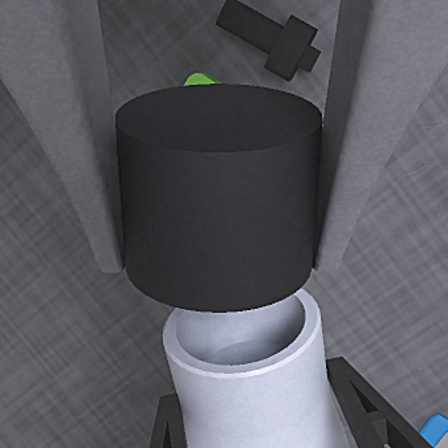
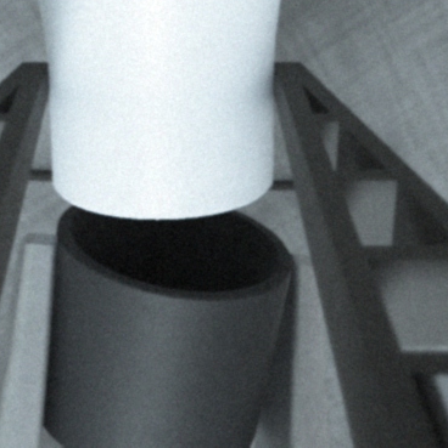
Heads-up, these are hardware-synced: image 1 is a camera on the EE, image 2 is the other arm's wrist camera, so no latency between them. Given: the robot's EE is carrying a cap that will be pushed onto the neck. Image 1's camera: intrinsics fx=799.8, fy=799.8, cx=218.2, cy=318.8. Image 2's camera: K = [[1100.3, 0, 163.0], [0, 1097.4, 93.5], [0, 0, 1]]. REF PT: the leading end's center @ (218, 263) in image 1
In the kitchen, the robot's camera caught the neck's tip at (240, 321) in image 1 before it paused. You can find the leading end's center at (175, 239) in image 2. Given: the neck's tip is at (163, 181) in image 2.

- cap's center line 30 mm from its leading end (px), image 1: (218, 123)
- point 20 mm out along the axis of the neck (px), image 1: (225, 242)
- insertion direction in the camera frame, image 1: [0.16, 0.77, 0.61]
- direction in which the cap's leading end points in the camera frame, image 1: [0.00, 0.84, 0.55]
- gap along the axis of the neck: 12 mm
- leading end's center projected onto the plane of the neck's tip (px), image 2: (174, 170)
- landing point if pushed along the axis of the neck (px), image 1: (227, 307)

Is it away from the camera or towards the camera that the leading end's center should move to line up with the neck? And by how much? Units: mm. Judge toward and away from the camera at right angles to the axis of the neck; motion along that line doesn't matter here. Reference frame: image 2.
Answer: towards, 6 mm

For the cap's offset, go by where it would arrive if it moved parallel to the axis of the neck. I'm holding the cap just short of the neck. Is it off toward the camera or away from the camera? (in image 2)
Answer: It's off away from the camera.

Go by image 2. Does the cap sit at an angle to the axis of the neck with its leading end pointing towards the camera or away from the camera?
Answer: towards

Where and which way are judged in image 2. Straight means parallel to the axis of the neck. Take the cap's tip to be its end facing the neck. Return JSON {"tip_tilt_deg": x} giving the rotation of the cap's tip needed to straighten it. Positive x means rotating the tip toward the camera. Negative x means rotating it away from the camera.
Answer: {"tip_tilt_deg": -4}

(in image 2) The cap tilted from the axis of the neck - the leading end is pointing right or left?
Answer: right
